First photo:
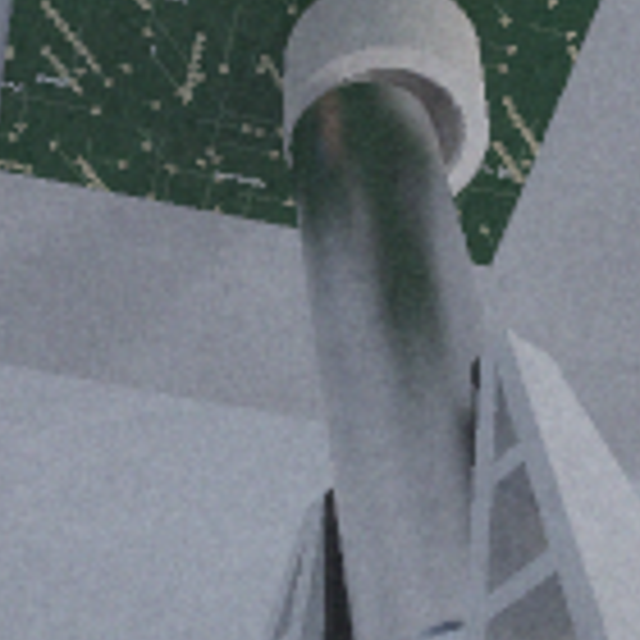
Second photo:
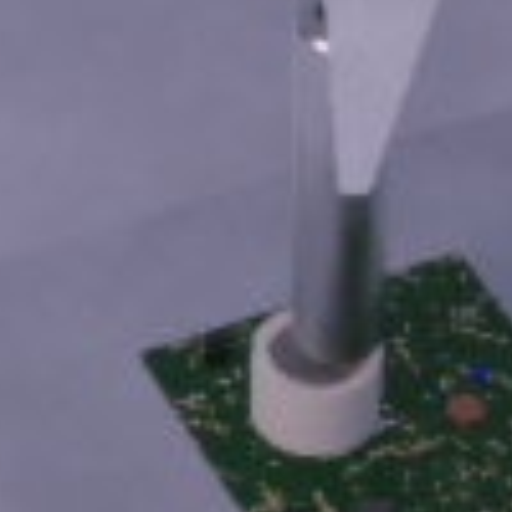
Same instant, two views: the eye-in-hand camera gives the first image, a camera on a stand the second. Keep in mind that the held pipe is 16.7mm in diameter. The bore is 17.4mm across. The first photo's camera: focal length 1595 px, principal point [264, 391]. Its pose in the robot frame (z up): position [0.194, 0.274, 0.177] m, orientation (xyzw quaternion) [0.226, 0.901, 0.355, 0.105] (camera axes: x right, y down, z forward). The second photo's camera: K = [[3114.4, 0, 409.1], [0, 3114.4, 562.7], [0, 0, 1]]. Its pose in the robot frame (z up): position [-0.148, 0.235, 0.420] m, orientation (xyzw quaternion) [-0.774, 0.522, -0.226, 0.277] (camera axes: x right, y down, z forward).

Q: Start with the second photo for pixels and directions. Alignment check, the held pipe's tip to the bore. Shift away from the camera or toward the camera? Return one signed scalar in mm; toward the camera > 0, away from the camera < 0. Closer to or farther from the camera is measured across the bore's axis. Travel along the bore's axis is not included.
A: 0
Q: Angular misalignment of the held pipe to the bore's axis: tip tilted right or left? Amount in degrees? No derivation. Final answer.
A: 2° right
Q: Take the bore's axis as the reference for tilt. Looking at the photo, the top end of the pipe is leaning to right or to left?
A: left
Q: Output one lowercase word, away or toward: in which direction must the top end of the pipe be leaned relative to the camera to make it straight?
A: away
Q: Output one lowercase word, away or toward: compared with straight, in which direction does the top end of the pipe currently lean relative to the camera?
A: toward
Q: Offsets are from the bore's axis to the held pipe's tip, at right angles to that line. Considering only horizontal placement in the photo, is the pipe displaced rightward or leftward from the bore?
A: It's displaced rightward.
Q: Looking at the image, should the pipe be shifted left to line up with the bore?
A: Yes
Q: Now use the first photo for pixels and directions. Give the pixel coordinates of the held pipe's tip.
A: [362, 147]
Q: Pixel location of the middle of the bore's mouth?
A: [385, 136]
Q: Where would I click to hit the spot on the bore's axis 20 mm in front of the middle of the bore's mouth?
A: [390, 243]
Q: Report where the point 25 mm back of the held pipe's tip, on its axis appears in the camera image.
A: [388, 276]
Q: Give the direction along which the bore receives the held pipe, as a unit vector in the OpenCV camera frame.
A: [0.03, -0.69, 0.73]
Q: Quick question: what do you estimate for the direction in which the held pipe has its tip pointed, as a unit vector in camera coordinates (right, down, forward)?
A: [-0.06, -0.64, 0.76]
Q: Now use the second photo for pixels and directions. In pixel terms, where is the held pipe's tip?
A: [337, 329]
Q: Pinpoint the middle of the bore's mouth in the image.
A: [317, 349]
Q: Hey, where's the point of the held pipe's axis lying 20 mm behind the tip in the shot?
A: [339, 256]
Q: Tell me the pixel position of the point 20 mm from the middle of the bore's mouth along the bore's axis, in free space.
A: [322, 269]
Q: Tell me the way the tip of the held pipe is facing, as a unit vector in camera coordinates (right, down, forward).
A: [-0.03, 0.59, 0.81]
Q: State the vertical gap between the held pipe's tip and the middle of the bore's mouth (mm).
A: 5
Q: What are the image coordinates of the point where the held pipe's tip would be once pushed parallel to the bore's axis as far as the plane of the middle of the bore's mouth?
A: [336, 349]
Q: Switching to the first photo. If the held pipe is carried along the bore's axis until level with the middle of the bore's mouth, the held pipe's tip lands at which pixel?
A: [361, 122]
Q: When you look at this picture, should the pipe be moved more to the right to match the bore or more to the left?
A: right
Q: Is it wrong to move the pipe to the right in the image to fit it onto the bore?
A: No
